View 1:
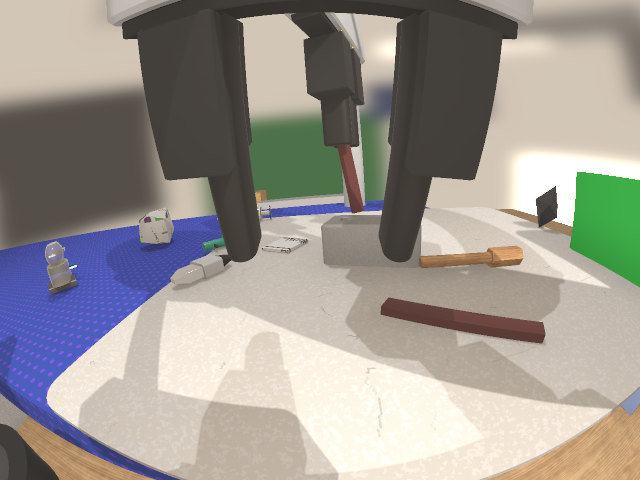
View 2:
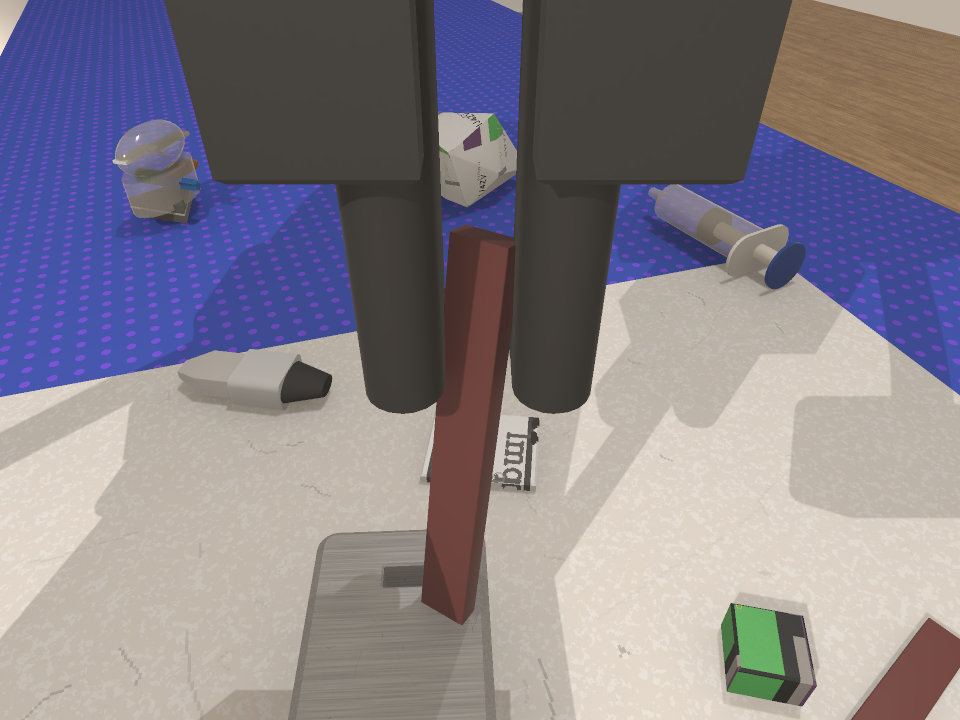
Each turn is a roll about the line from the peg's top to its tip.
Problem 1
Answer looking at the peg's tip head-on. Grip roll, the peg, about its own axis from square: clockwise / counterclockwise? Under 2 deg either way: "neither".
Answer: counterclockwise
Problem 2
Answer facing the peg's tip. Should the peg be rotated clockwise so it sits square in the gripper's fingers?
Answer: yes
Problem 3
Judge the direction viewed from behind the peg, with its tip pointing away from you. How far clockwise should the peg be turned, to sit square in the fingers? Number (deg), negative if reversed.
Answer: -31.0
